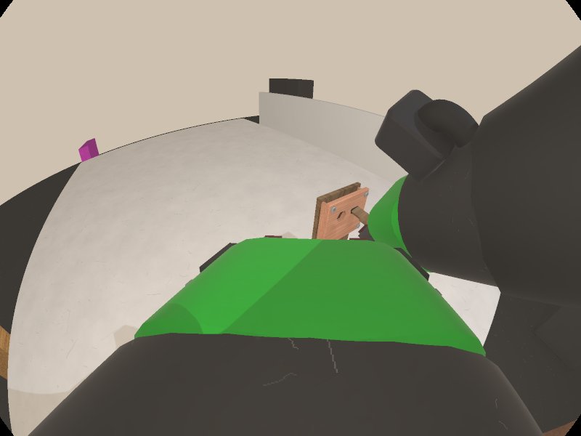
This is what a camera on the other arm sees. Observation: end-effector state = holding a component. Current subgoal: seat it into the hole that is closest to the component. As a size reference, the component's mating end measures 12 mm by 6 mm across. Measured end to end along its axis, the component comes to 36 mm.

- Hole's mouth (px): (354, 210)
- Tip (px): (354, 210)
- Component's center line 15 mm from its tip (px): (364, 217)
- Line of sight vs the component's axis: 65°
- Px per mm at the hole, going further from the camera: 0.4
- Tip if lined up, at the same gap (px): (354, 210)
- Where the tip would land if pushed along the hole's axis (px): (354, 210)
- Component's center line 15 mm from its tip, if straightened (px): (364, 216)
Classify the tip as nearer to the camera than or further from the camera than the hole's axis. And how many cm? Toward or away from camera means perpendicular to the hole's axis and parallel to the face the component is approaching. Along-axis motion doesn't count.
Can't tell exactly from this view: somewhere between 0.40 cm nearer and 0.80 cm further. A closer look or another angle would help.
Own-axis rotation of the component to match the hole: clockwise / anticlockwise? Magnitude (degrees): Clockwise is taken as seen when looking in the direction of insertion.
Hard to tell from this view: somewhere between 44° clockwise and 1° anticlockwise. A closer look or another angle would help.
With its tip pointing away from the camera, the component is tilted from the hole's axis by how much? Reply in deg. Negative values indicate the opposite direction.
-2
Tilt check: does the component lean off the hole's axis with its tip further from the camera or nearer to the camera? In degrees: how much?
Nearer, 2°
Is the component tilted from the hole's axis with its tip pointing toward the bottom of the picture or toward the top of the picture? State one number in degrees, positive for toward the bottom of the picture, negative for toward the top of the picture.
-4
